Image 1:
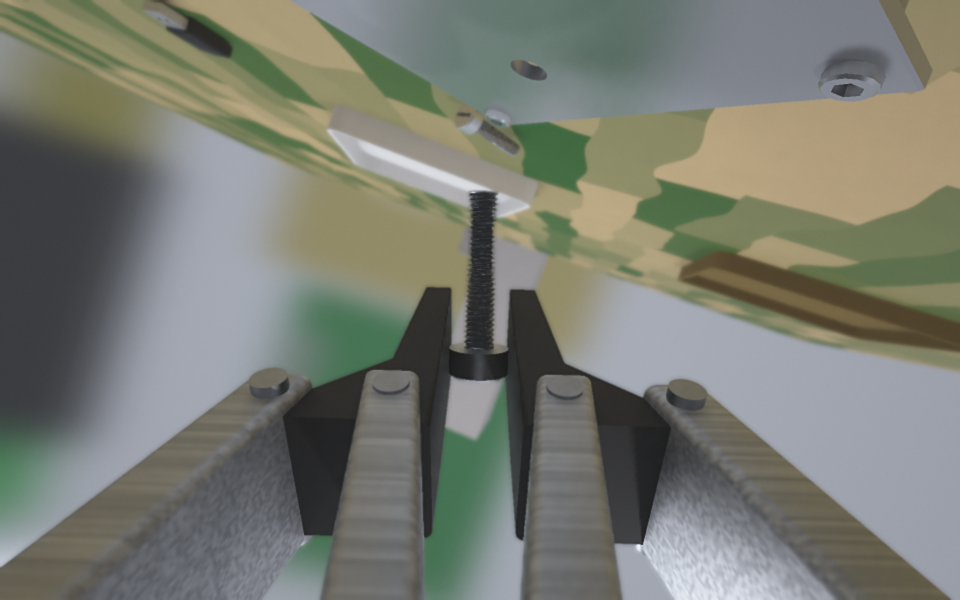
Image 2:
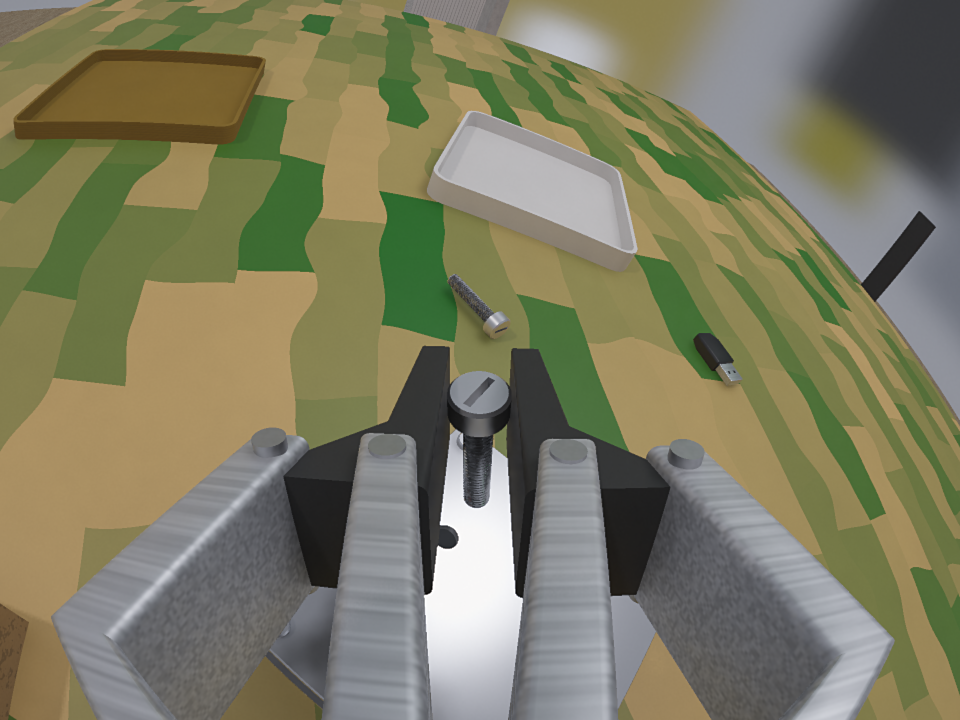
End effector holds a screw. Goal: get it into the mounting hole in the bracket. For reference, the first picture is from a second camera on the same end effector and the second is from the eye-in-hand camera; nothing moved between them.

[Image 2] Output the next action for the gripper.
Swing the screw's rear end 18° right and 3° toward the bottom of the picture, pivoting on its tip. Move the screw 0.5 mm left. Then slide it straight in.
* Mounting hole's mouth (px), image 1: (528, 70)
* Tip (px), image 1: (483, 191)
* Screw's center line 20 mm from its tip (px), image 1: (480, 299)
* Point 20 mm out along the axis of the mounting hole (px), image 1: (491, 175)
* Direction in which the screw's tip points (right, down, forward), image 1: [0.03, -0.99, -0.12]
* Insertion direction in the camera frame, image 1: [0.33, -0.94, -0.07]
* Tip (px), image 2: (476, 497)
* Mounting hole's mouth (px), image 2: (446, 537)
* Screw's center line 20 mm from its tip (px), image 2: (477, 444)
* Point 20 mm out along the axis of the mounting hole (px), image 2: (469, 503)
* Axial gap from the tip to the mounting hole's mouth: 23.2 mm
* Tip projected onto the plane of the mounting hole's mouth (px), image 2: (447, 537)
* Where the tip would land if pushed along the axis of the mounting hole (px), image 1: (526, 69)
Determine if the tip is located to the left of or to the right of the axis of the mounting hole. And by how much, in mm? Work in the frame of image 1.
0.5 mm left
